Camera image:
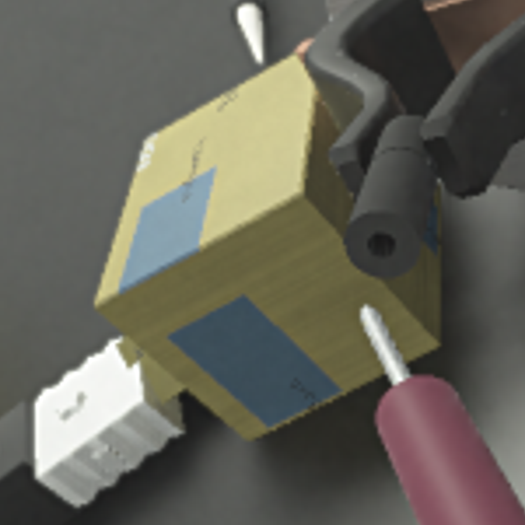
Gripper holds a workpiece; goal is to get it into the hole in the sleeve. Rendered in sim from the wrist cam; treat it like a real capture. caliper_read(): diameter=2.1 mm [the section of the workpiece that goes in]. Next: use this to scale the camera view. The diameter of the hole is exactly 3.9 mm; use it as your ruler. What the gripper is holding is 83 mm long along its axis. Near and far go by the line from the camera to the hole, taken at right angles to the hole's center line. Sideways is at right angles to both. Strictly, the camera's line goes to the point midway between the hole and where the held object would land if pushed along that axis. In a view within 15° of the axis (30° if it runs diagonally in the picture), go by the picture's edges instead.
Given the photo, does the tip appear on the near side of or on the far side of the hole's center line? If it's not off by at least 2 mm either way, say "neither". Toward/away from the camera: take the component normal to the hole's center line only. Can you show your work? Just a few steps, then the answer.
Tip at [364, 306], hole at [382, 245]
Gap along the axis ≈ 23.2 mm
Pushed straight in, it lands at [390, 222]
Its miss has a component of 24.9 px to the near side
Scale that way ≈ 6.53 px/mm
Offset = 24.9 / 6.53 = 3.8 mm
Answer: near side
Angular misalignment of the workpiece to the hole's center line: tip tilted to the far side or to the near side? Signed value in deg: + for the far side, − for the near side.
+14
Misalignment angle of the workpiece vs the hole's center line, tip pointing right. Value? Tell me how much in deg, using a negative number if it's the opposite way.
-15
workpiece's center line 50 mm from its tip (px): [465, 506]
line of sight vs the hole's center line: 28 degrees
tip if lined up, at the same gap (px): [355, 332]
